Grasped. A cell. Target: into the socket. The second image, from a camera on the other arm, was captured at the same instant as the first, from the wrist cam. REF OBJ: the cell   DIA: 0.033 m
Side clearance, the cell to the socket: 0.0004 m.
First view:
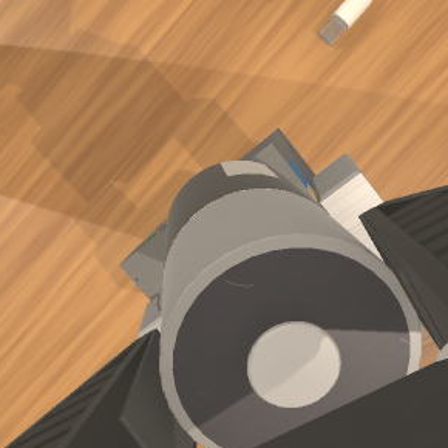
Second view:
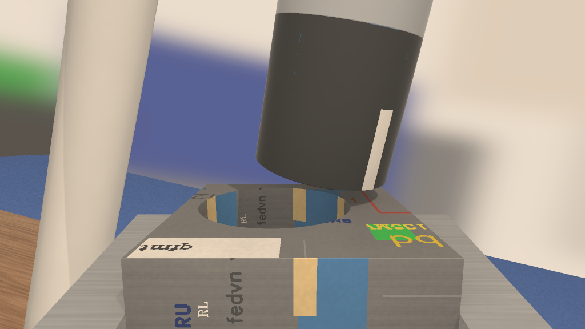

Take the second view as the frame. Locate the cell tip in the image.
[320, 166]
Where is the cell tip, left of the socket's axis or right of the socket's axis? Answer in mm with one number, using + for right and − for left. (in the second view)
10.8
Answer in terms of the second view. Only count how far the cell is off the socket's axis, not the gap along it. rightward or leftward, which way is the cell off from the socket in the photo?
rightward
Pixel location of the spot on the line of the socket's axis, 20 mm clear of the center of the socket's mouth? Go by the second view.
[274, 115]
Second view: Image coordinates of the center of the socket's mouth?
[275, 204]
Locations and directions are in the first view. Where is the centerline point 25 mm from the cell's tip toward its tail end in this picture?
[252, 267]
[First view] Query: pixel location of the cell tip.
[237, 231]
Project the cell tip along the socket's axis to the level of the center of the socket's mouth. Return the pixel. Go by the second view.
[319, 193]
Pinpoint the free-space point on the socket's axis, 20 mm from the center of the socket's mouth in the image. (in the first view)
[222, 314]
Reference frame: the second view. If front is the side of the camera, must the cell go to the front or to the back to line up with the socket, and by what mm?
To the front, 10.7 mm.
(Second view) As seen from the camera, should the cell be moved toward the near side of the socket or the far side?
near
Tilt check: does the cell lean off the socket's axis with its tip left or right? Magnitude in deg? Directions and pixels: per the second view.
9.7 degrees left
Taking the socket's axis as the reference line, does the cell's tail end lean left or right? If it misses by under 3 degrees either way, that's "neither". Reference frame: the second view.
right
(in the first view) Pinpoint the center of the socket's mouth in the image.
[233, 282]
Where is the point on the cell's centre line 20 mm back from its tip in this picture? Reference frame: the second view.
[336, 86]
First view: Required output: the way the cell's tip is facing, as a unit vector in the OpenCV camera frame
[-0.07, -0.30, 0.95]
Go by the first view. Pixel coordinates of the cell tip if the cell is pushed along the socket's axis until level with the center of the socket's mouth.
[240, 224]
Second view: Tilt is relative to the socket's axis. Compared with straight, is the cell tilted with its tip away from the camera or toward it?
It's tilted with its tip away from the camera.
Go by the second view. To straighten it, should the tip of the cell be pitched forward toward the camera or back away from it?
The tip should be pitched forward toward the camera.
